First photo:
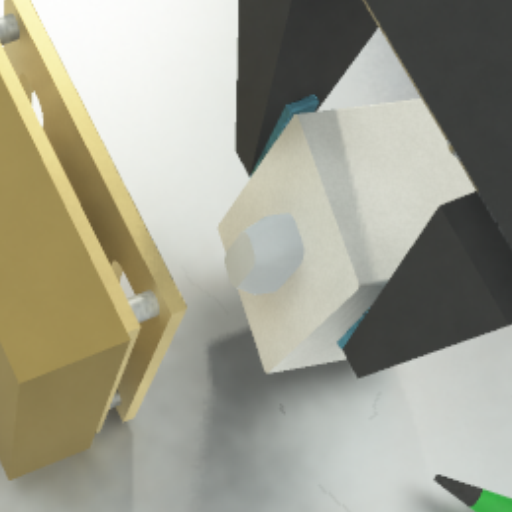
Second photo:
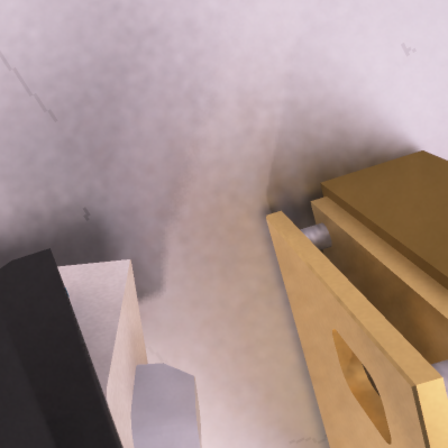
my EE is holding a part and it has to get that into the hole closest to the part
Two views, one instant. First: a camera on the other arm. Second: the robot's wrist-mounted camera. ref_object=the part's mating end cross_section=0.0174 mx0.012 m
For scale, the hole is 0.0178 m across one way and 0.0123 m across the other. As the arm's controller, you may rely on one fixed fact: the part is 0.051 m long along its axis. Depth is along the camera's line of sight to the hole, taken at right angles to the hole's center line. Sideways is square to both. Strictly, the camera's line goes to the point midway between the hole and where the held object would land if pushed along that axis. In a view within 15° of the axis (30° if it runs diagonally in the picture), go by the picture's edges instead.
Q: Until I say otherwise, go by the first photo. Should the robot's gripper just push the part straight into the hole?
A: Not yet. Swing the part's back end 11° up in the image and 4° towards the camera, pivoting on its tip. Move the part 1.2 mm up in the image and 3.3 mm towards the camera. Then push it straight in.
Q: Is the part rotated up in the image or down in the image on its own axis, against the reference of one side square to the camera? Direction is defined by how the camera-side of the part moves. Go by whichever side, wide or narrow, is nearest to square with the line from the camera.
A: Up
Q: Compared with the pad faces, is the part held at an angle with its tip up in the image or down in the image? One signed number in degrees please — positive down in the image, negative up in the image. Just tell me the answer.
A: -9
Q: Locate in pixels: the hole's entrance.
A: (136, 294)
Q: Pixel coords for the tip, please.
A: (239, 259)
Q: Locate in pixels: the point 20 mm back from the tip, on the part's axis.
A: (323, 246)
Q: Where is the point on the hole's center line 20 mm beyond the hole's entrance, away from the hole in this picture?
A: (223, 260)
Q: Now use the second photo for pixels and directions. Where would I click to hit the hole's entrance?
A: (359, 383)
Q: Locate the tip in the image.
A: (198, 414)
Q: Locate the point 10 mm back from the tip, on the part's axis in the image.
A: (136, 418)
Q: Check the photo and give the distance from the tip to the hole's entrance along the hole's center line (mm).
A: 24.9
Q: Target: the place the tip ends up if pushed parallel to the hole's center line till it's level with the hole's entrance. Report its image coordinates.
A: (350, 370)
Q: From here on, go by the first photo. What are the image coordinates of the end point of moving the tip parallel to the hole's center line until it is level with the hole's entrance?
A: (133, 301)
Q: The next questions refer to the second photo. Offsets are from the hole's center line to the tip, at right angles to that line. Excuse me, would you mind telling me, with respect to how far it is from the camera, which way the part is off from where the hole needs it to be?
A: Too far from the camera
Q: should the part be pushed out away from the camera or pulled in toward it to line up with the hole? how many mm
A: pulled in toward the camera, 2.8 mm
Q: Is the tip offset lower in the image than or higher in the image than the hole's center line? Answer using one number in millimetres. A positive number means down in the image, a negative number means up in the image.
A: -2.1
